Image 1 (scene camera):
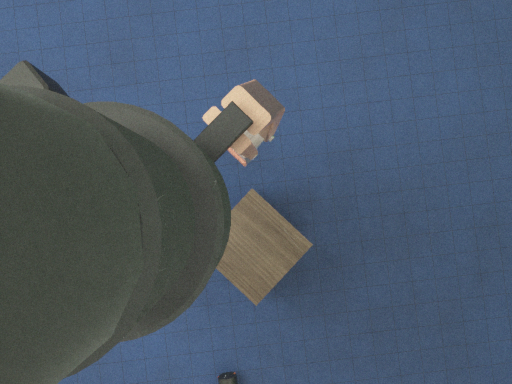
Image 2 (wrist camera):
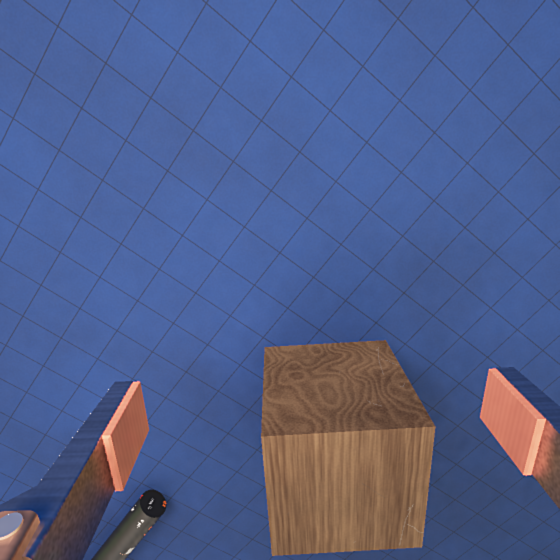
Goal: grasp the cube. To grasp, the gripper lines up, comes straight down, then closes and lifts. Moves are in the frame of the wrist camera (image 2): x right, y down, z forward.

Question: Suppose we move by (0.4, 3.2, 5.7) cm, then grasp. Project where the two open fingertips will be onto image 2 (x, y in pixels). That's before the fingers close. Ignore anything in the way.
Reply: (200, 434) and (422, 426)

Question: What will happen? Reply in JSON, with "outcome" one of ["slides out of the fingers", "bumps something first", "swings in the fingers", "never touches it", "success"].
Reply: {"outcome": "success"}

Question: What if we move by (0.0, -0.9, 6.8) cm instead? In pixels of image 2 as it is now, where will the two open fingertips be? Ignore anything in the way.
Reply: (196, 337) and (405, 330)

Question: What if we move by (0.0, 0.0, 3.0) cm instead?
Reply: (174, 378) and (439, 368)

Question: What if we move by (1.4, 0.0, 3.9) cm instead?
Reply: (215, 372) and (465, 363)
